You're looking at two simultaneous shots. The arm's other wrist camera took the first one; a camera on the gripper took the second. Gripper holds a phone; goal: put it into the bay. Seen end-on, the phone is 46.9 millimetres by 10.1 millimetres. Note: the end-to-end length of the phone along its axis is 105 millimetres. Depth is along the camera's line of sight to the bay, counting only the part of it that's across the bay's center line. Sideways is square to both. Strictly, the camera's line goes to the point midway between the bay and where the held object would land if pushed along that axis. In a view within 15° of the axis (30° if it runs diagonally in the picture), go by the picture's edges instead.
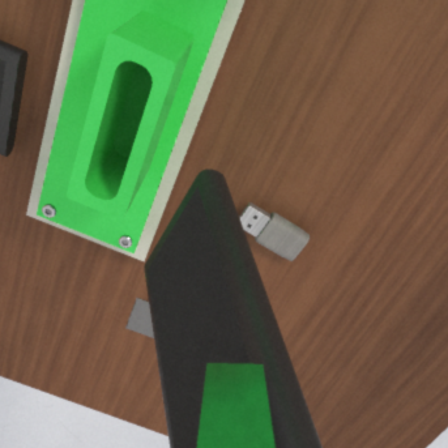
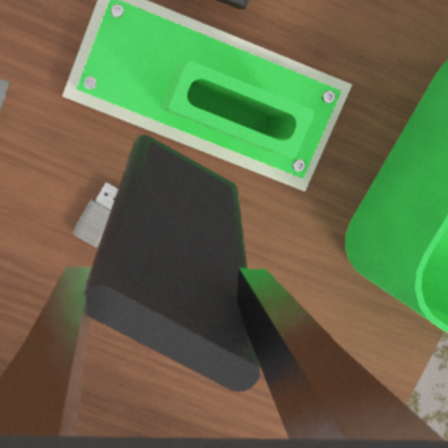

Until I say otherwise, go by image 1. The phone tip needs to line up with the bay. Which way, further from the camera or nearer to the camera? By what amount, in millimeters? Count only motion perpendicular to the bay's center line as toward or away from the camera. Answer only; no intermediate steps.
11.7 mm nearer

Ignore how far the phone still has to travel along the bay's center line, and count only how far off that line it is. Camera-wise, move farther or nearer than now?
Nearer

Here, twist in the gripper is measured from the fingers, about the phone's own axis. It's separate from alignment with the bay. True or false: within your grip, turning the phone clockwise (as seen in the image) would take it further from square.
True

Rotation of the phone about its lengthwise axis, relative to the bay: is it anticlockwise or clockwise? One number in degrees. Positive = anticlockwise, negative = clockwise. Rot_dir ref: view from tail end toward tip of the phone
-8
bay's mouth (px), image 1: [116, 135]
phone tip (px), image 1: [182, 226]
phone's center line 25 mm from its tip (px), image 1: [194, 274]
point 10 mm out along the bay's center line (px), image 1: [109, 146]
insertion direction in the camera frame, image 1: [0.08, -0.59, 0.80]
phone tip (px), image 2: [185, 169]
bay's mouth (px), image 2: [242, 110]
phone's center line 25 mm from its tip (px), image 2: [183, 195]
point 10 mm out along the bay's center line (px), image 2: [247, 110]
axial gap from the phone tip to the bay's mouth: 12.9 mm
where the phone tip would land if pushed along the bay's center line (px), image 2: [181, 165]
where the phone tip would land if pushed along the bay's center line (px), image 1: [187, 210]
